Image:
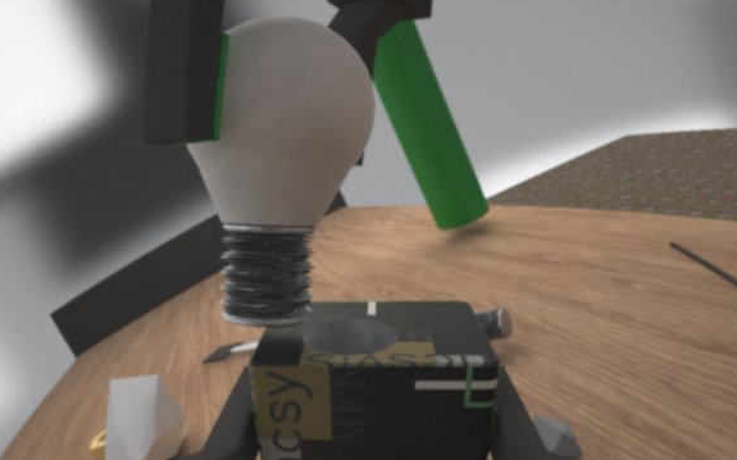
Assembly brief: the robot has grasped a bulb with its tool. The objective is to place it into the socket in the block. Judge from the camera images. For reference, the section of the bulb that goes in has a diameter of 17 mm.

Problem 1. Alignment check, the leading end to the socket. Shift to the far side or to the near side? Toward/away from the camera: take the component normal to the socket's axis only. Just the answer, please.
far side
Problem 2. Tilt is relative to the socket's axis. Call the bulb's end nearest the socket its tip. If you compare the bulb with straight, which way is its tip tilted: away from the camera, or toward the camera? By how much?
Toward the camera, 8 degrees
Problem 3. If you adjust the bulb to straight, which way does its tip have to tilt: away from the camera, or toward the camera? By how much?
Away from the camera, 8 degrees
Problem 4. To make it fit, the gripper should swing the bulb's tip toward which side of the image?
Right
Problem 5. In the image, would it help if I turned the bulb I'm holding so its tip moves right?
Yes
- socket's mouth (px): (350, 335)
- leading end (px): (265, 318)
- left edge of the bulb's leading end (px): (223, 316)
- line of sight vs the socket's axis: 68°
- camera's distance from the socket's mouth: 9.8 cm
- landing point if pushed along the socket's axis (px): (268, 342)
